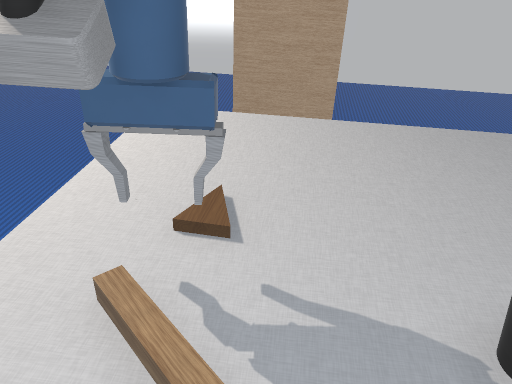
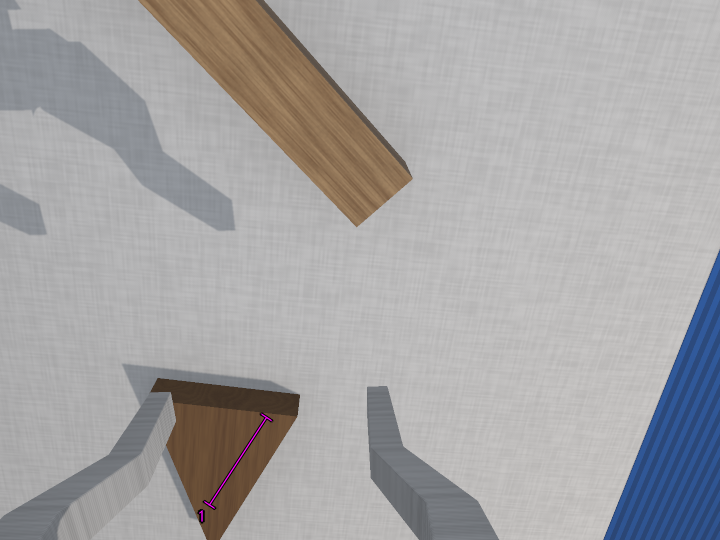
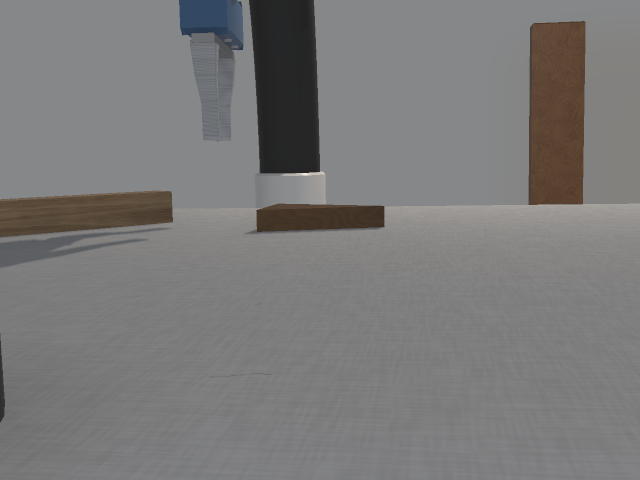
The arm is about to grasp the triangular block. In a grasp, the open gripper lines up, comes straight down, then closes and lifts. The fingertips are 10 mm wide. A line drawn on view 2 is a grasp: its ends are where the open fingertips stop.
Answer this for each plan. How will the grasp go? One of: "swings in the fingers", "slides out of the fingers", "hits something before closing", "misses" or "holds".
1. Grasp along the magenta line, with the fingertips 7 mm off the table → hits something before closing
